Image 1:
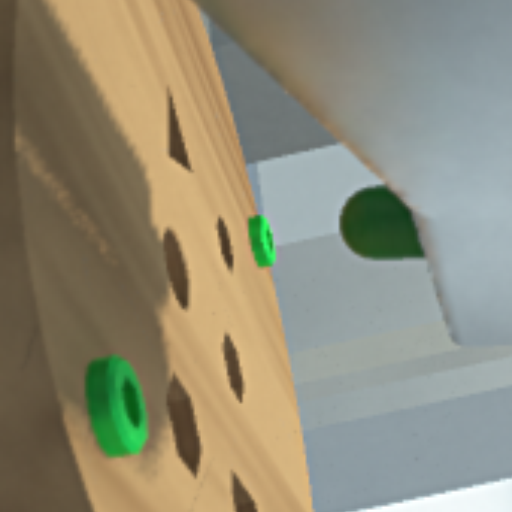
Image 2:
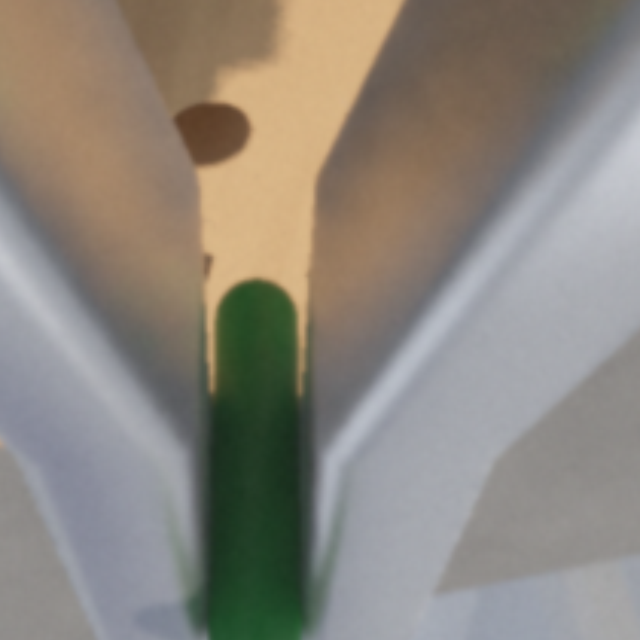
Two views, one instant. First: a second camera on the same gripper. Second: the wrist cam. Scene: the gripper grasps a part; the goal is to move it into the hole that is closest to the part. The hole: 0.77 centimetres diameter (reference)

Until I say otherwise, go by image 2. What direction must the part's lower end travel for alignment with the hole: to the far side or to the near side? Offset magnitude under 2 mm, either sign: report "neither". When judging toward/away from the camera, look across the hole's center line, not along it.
neither
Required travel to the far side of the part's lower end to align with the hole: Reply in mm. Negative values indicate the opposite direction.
-0.9
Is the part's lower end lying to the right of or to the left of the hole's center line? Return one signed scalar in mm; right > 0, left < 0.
1.1
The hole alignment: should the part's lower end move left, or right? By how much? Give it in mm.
1.1 mm left
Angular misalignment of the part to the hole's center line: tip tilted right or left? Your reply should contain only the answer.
right
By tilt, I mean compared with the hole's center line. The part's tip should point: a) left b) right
a
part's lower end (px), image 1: (340,224)
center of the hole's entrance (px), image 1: (178,268)
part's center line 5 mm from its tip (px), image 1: (393,222)
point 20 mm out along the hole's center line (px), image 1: (386,222)
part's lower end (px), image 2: (256,286)
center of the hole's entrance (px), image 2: (207,136)
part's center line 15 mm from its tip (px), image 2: (255,447)
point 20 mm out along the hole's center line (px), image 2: (252,327)
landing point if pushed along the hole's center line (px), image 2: (221,140)
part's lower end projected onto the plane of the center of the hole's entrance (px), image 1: (179,259)
